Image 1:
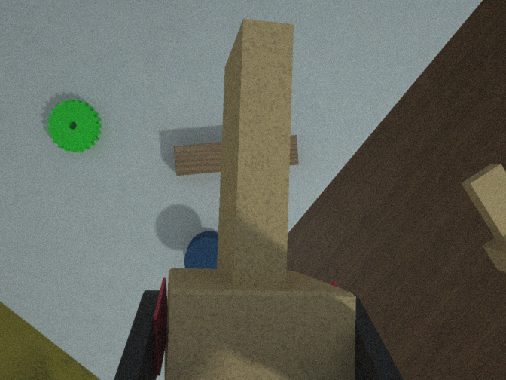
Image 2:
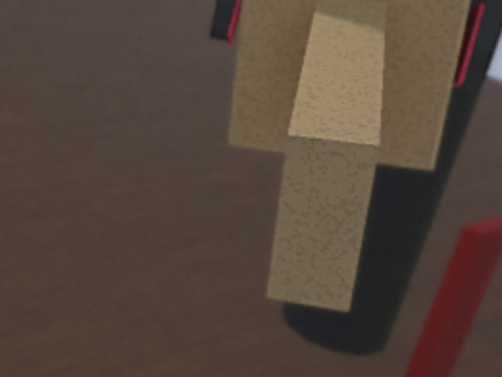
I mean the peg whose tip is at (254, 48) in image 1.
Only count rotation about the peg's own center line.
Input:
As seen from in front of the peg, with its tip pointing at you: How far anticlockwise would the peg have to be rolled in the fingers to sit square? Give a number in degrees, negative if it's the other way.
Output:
-7.9

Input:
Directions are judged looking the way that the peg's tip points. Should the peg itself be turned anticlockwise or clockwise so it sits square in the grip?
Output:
Anticlockwise
